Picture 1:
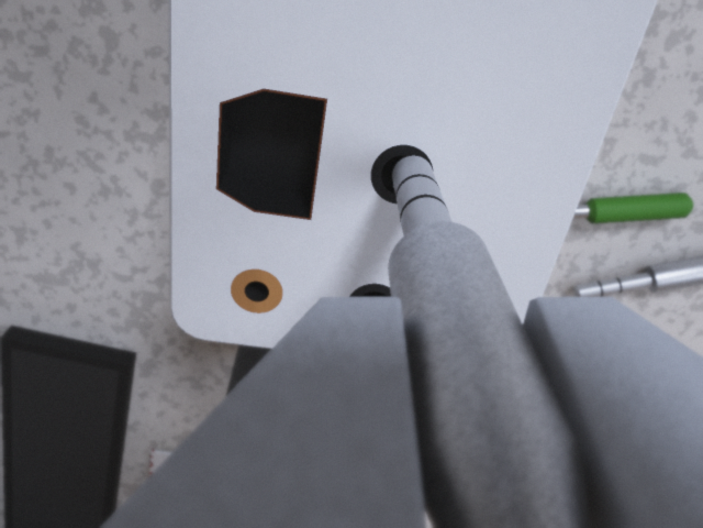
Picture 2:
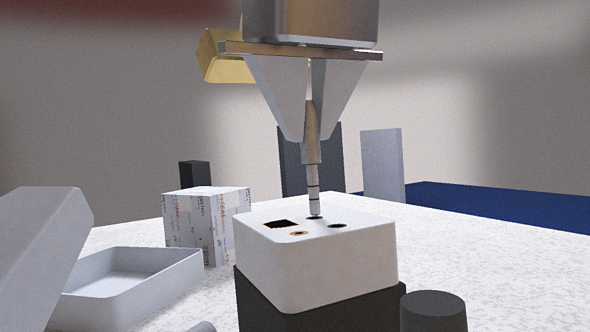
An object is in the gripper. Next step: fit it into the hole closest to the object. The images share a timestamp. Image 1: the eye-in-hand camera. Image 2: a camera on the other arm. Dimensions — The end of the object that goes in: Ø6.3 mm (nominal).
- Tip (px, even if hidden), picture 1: (411, 173)
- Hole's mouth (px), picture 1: (401, 175)
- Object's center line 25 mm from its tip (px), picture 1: (432, 246)
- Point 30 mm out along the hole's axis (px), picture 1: (423, 269)
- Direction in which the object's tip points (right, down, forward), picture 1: [-0.01, -0.49, 0.87]
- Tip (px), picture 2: (315, 214)
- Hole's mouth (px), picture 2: (314, 217)
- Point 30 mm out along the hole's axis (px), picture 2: (310, 165)
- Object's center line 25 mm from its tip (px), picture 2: (312, 171)
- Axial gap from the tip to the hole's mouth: 1 mm
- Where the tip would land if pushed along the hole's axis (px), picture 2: (315, 217)
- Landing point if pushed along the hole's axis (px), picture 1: (411, 170)
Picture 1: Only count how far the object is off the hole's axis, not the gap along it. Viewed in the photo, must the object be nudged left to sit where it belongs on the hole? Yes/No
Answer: Yes
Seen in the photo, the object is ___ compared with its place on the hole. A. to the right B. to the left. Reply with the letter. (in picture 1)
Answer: A
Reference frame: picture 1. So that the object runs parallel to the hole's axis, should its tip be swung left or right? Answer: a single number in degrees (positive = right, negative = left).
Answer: 0
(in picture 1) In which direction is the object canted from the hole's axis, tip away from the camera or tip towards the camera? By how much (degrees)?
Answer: 0°
